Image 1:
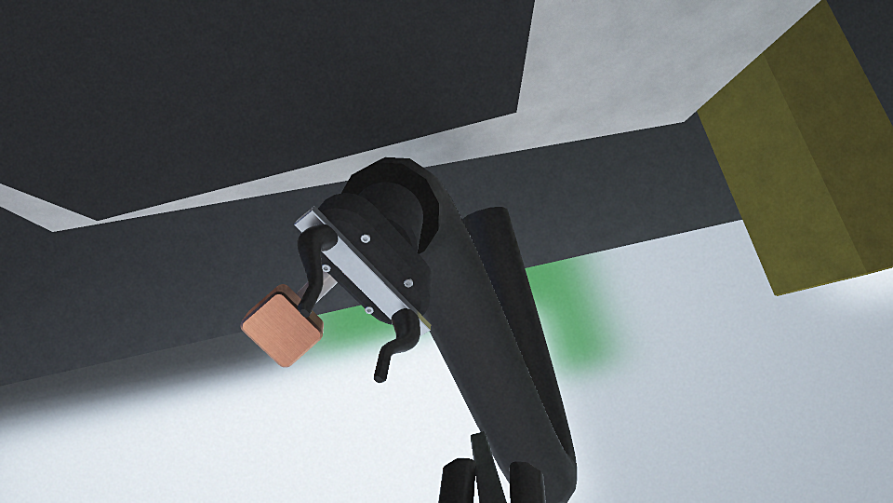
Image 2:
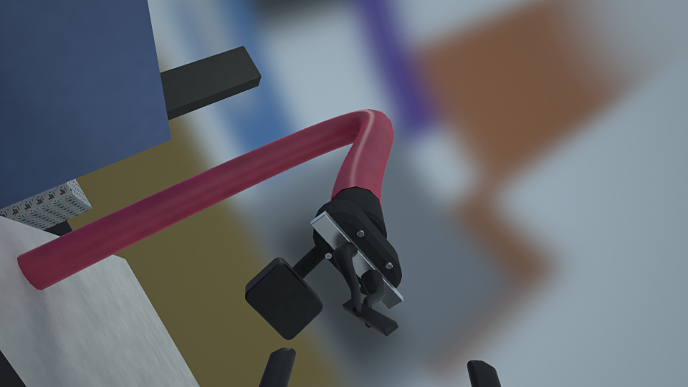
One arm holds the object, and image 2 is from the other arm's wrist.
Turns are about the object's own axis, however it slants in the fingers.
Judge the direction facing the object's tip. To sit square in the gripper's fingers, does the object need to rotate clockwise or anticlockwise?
anticlockwise

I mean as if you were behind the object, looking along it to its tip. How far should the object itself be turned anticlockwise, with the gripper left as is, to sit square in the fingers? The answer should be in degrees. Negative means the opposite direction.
-17

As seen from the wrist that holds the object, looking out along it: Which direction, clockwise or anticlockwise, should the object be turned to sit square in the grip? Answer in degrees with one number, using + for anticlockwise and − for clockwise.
-17

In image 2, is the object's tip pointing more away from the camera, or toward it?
toward
